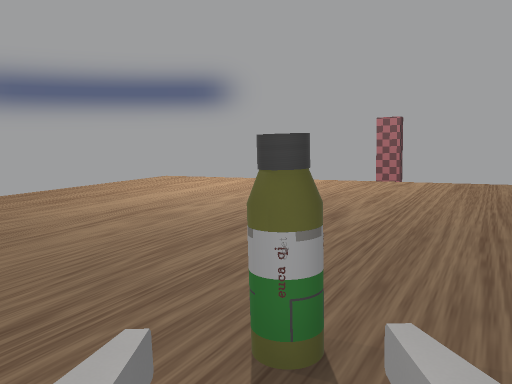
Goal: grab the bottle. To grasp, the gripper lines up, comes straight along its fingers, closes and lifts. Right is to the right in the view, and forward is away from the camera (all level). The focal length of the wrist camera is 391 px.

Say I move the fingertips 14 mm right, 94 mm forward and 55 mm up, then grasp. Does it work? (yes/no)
yes
